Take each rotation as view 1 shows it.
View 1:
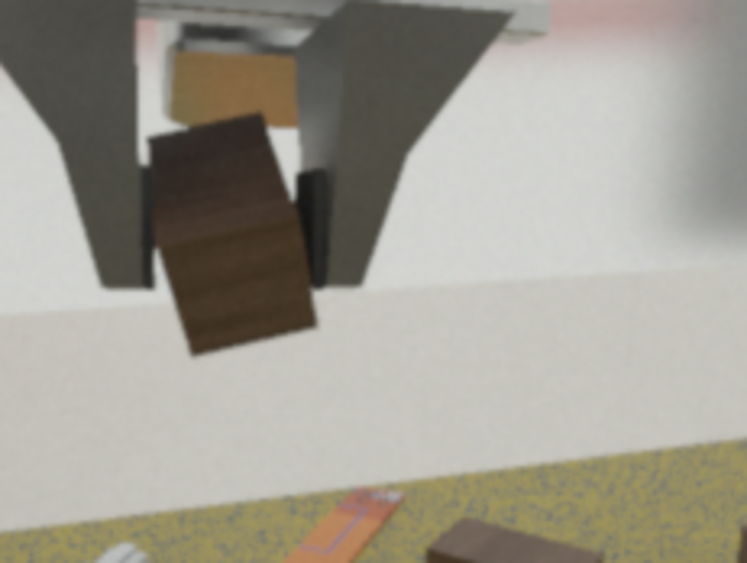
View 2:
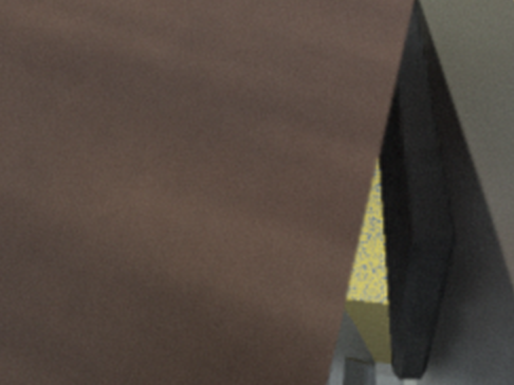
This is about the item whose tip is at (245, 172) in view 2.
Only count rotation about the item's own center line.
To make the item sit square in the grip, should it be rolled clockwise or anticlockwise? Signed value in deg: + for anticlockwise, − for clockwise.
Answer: -15
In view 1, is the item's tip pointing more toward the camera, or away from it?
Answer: toward
